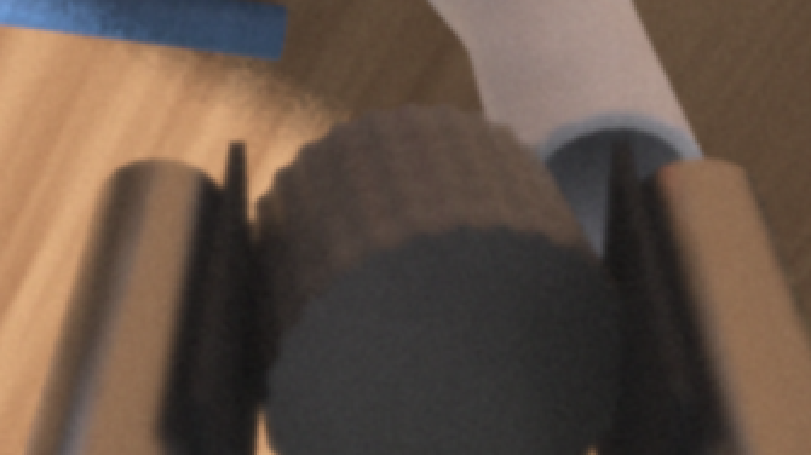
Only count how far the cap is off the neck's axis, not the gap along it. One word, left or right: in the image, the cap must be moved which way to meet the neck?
right

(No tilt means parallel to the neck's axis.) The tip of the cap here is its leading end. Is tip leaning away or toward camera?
away

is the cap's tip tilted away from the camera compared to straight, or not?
yes

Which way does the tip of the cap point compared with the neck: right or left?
Left

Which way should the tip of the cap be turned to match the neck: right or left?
Right

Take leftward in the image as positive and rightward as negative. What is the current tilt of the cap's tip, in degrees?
8°

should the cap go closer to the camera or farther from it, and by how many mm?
farther from the camera, 6.8 mm

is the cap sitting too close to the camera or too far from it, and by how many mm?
too close to the camera, 6.8 mm
